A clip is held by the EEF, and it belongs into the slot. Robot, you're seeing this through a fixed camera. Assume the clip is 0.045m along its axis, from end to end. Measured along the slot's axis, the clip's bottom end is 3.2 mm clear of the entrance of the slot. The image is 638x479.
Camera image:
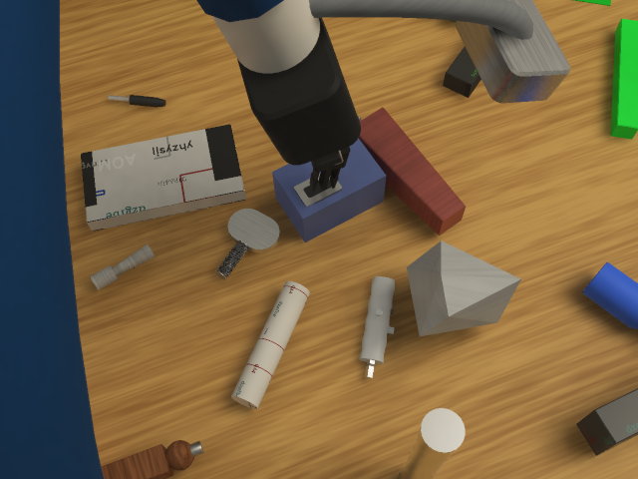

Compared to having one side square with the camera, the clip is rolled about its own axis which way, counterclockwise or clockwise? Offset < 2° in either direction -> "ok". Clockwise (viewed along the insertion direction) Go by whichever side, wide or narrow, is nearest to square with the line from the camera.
Counterclockwise
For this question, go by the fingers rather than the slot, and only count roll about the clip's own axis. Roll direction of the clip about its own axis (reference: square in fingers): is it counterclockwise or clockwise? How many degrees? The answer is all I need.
0°
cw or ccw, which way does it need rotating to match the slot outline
ccw
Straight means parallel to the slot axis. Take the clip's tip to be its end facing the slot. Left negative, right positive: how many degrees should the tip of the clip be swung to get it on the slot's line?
9°
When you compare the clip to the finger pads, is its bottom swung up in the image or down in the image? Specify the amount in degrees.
0°
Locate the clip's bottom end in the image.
(322, 185)
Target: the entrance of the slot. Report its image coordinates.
(318, 187)
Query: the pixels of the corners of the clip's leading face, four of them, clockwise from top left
(309, 182), (331, 179), (334, 188), (312, 191)
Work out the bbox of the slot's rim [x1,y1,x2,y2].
[302, 176, 333, 198]
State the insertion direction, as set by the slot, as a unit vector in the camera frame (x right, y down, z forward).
[0.03, 0.45, 0.89]
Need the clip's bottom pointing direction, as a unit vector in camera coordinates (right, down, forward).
[-0.13, 0.45, 0.88]
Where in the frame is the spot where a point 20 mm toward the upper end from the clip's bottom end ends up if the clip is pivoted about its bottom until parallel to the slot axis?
(321, 169)
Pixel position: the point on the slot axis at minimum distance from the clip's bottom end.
(317, 184)
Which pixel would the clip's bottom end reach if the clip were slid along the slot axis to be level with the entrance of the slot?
(322, 187)
